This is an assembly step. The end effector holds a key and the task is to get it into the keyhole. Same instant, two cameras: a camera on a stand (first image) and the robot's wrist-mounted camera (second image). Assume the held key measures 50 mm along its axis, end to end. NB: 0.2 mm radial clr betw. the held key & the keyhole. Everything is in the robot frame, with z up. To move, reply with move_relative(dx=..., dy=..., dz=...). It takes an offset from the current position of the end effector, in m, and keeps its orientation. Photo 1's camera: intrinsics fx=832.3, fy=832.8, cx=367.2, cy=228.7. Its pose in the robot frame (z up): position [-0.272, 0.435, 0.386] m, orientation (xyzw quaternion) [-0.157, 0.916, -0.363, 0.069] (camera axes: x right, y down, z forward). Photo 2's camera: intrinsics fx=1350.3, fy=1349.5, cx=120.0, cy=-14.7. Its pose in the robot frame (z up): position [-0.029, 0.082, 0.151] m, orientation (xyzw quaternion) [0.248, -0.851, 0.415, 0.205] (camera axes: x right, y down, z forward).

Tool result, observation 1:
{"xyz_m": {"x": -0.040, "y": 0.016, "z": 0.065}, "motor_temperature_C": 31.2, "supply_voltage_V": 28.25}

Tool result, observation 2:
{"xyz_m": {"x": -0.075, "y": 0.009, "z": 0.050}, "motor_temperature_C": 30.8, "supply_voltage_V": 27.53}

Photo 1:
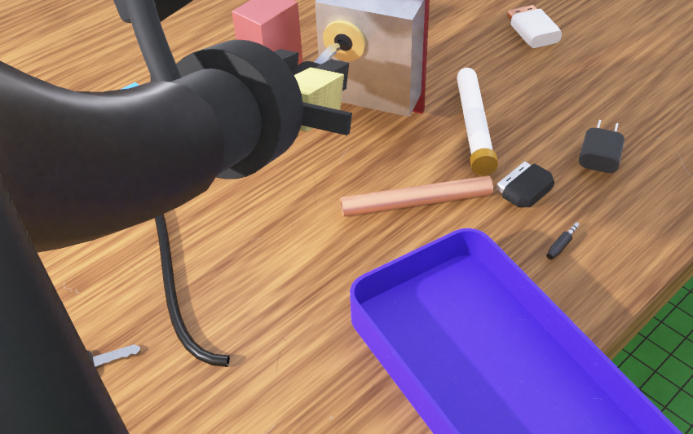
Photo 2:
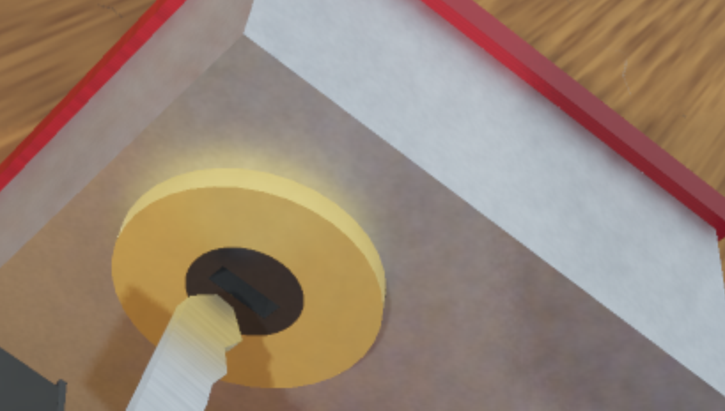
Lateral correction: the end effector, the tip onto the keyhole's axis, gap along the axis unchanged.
move_relative(dx=-0.003, dy=0.000, dz=0.000)
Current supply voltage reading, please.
27.53 V
